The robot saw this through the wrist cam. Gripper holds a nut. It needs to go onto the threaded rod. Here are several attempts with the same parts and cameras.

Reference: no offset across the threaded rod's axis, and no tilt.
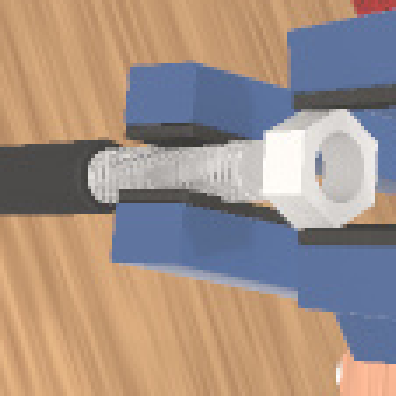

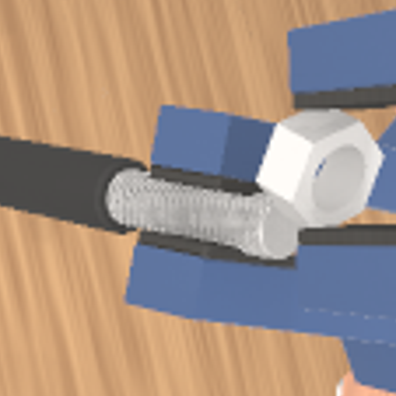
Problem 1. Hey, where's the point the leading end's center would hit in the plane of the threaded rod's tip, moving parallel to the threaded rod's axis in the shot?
(289, 155)
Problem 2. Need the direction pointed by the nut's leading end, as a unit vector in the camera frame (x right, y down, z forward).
[-0.67, -0.39, 0.63]

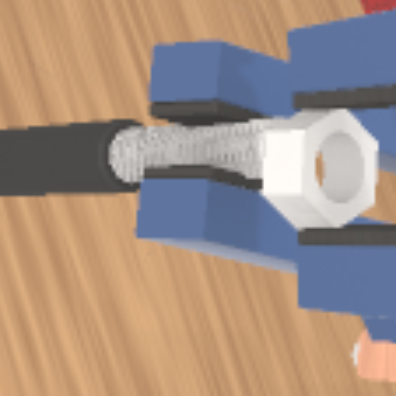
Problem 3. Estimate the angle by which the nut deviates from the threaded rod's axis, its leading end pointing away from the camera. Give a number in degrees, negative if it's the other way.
0
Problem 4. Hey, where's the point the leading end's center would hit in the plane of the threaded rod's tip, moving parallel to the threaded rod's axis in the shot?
(262, 170)
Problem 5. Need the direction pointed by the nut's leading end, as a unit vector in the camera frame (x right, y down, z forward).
[-0.73, 0.01, 0.68]

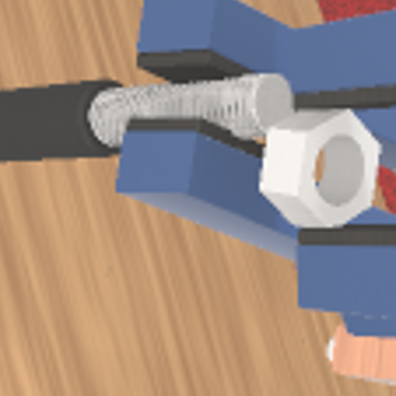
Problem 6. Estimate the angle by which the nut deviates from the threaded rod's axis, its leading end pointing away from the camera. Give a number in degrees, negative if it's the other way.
3
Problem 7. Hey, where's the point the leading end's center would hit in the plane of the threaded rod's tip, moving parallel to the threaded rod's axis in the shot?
(288, 164)
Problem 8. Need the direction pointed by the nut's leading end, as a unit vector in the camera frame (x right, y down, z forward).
[-0.72, -0.12, 0.69]
